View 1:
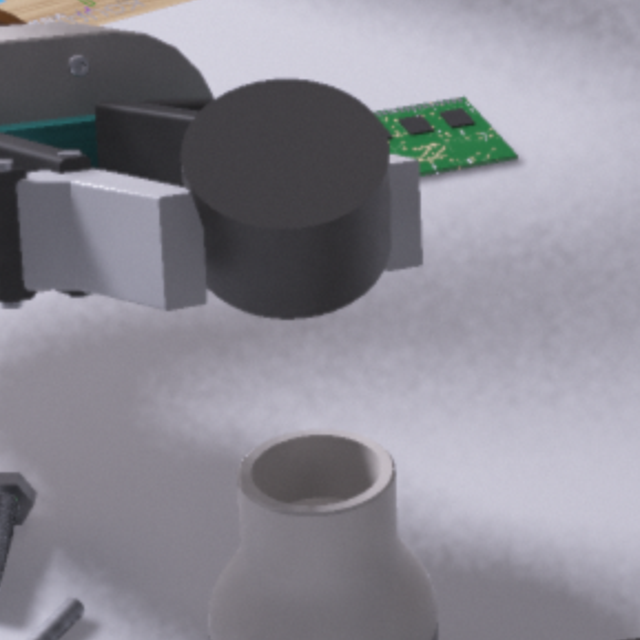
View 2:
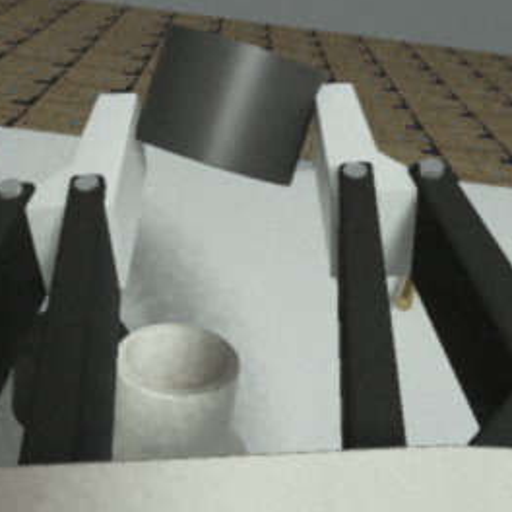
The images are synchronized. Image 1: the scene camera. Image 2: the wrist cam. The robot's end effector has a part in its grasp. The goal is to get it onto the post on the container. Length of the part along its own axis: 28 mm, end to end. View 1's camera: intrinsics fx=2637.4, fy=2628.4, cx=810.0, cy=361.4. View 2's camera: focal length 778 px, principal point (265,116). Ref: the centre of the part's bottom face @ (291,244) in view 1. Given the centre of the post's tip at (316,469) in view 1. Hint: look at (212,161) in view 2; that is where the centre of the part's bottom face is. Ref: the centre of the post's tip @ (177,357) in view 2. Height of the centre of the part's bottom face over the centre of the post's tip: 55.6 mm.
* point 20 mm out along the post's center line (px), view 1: (312,390)
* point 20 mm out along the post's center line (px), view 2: (185,289)
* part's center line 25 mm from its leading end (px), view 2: (243,62)
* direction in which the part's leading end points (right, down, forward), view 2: [-0.30, 0.95, -0.02]
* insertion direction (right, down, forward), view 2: [-0.13, 0.95, 0.28]
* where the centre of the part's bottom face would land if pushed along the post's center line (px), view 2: (188,360)
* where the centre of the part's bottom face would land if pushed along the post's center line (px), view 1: (303,472)
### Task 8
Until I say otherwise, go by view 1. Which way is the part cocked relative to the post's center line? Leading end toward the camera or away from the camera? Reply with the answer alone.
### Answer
away
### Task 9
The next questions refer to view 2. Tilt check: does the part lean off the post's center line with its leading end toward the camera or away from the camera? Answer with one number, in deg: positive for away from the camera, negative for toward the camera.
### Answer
-17
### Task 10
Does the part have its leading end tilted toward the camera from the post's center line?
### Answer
yes
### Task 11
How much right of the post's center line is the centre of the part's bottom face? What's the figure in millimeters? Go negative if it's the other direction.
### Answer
2.8
